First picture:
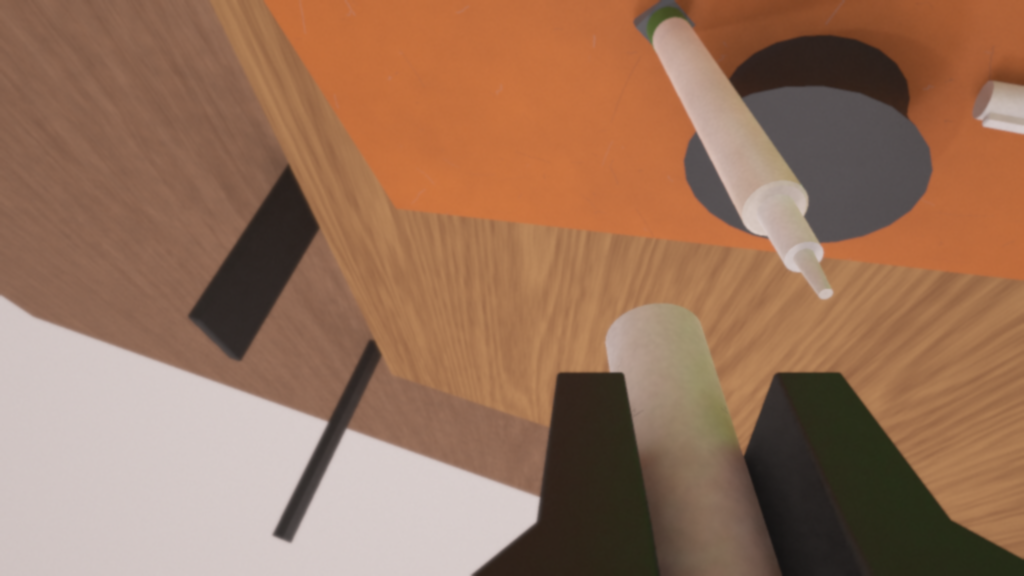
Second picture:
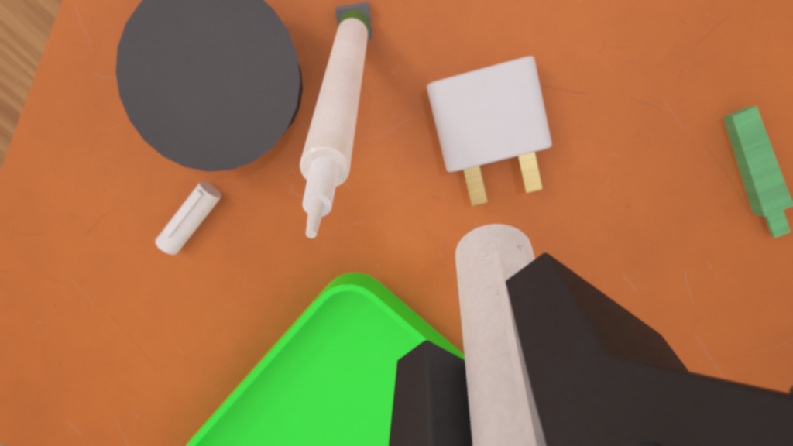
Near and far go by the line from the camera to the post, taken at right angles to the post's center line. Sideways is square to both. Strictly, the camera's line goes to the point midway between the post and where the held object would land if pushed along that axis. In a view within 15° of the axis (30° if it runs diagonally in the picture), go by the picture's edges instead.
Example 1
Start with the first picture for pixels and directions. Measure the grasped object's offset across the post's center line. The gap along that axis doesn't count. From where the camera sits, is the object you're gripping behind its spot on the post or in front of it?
In front
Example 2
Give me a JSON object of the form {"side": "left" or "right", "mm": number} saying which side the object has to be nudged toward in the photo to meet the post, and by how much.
{"side": "right", "mm": 21.0}
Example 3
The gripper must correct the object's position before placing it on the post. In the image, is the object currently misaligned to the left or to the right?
To the left
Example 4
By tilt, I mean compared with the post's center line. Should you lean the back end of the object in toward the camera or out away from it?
toward
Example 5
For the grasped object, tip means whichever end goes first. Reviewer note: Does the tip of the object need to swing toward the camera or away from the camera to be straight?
The tip needs to swing 2° away from the camera.
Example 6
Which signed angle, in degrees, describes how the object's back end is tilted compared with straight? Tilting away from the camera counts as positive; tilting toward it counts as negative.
+2°
